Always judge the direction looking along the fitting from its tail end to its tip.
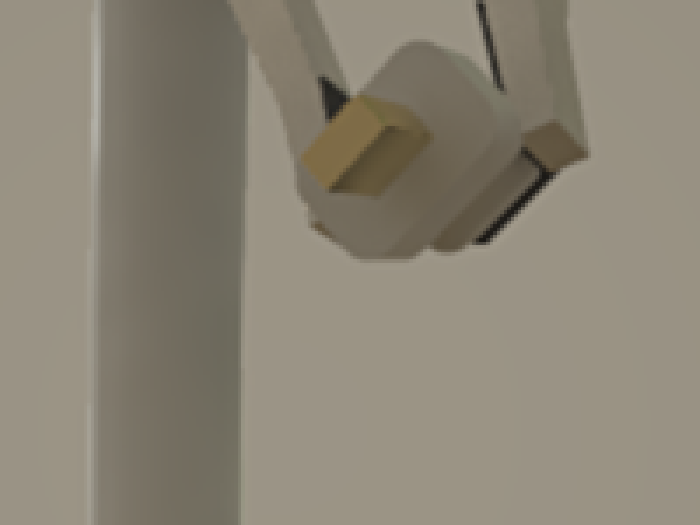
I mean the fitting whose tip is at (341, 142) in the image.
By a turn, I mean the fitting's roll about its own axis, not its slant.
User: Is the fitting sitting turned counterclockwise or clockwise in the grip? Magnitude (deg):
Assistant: 23° clockwise
